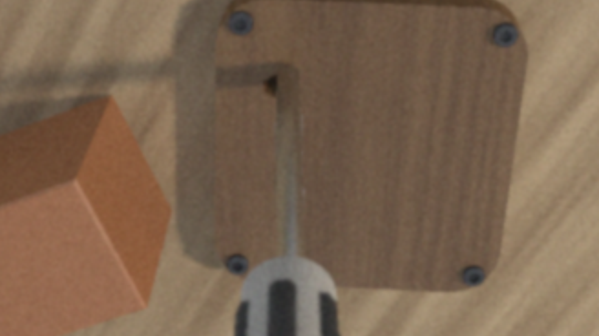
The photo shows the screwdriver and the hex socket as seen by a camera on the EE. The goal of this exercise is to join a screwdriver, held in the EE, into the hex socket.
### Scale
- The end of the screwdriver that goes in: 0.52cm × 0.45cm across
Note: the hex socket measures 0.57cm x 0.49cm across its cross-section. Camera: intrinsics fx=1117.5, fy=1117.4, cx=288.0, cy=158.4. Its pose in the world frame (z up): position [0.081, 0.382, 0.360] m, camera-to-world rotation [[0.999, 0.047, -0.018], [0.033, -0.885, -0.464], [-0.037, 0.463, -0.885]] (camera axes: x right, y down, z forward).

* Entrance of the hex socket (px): (275, 87)
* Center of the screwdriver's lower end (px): (288, 73)
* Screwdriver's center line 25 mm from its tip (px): (288, 124)
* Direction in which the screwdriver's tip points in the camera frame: [0.00, -0.46, 0.89]
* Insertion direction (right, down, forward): [0.04, -0.46, 0.89]
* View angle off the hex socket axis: 24°
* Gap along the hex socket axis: 1.1 mm
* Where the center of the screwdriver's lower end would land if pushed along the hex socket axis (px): (288, 71)

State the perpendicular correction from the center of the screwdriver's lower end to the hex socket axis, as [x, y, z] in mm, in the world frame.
[-2.7, -3.8, 0.0]

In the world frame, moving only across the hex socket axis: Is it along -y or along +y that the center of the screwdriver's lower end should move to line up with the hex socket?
-y

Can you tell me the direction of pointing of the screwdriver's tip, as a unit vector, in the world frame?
[-0.04, 0.00, -1.00]

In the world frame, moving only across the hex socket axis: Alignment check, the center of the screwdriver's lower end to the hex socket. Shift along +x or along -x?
-x

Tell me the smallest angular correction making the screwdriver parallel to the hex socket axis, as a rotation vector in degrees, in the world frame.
[0, -2, 0]

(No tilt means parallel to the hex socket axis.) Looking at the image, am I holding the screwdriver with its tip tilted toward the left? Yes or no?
Yes

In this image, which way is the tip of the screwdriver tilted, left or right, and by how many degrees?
Left, 2 degrees

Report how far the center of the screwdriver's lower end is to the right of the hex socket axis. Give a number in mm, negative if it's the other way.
2.4

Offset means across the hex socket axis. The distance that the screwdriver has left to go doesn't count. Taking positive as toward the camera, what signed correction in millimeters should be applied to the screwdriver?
-3.9 mm
